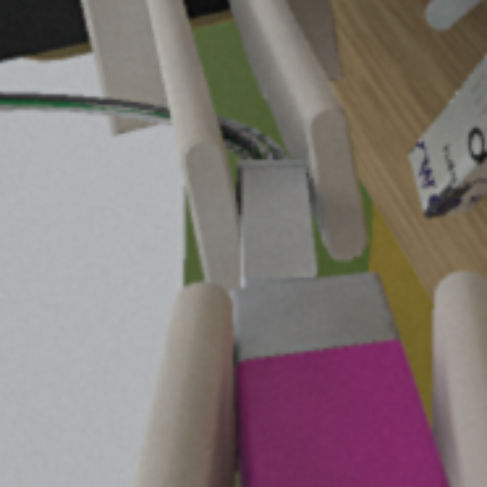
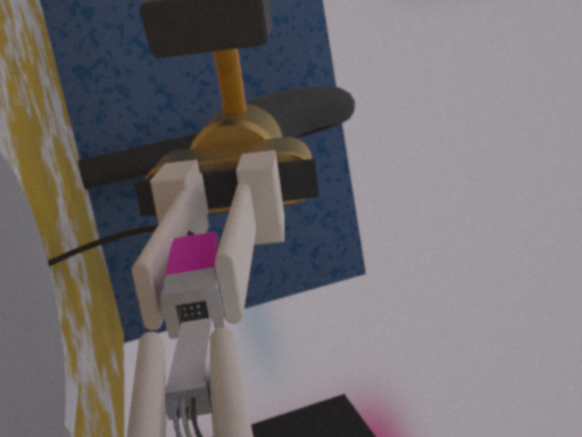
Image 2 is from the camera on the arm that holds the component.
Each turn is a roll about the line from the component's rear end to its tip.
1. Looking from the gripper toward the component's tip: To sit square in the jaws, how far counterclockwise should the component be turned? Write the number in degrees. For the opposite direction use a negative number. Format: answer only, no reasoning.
-11.8
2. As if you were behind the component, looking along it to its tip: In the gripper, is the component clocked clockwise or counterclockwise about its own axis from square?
counterclockwise
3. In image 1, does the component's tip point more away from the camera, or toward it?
toward
